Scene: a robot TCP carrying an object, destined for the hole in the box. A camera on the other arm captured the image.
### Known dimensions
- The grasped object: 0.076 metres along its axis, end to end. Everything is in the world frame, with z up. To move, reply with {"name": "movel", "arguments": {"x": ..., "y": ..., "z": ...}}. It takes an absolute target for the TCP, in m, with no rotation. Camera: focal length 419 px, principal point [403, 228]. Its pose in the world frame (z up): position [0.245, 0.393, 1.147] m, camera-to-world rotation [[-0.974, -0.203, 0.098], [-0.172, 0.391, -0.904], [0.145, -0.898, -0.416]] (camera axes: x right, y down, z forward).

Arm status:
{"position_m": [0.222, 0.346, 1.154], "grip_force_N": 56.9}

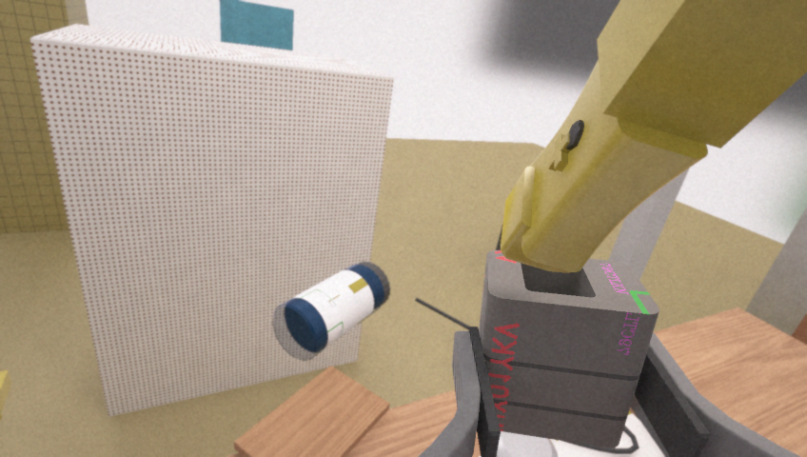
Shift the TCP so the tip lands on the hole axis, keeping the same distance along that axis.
{"name": "movel", "arguments": {"x": 0.215, "y": 0.339, "z": 1.155}}

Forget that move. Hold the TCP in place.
{"name": "movel", "arguments": {"x": 0.222, "y": 0.346, "z": 1.154}}
